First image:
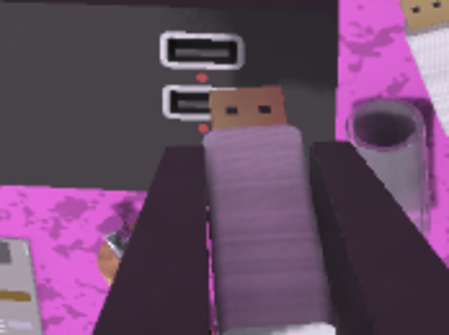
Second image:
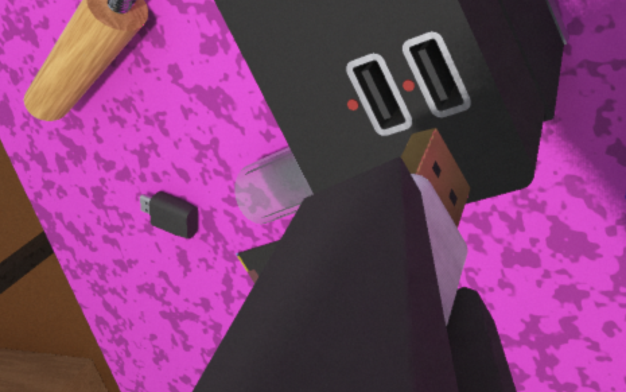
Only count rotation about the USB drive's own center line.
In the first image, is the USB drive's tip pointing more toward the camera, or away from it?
Away
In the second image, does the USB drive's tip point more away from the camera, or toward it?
Away
